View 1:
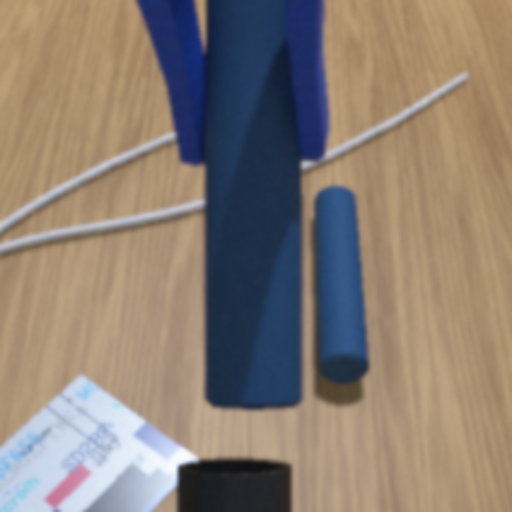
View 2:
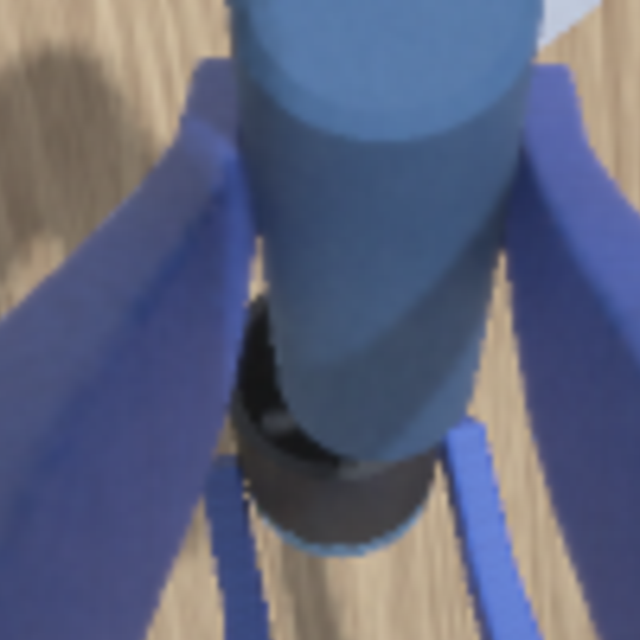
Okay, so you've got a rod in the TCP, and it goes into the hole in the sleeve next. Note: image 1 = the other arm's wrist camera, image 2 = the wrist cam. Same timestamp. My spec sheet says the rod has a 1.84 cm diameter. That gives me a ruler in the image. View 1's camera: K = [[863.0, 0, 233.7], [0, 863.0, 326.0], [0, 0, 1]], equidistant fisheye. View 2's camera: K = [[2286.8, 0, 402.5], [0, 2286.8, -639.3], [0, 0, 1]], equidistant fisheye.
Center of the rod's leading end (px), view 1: [253, 406]
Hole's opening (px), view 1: [234, 466]
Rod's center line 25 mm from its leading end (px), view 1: [253, 272]
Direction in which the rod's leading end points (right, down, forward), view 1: [0.00, 1.00, -0.01]
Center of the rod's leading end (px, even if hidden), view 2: [377, 370]
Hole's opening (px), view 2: [334, 372]
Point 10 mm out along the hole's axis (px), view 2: [333, 347]
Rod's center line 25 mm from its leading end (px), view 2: [379, 299]
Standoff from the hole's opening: 12 mm
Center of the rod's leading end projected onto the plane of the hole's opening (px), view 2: [377, 398]
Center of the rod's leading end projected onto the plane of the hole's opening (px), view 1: [253, 468]
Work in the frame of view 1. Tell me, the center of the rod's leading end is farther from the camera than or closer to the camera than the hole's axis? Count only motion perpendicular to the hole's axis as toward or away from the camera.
Closer
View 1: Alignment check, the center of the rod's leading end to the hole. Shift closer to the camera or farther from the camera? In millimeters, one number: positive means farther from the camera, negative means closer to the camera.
3
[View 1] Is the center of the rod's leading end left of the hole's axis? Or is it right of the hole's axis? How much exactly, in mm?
4 mm right
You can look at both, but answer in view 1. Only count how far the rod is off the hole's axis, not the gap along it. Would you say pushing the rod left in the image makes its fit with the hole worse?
No
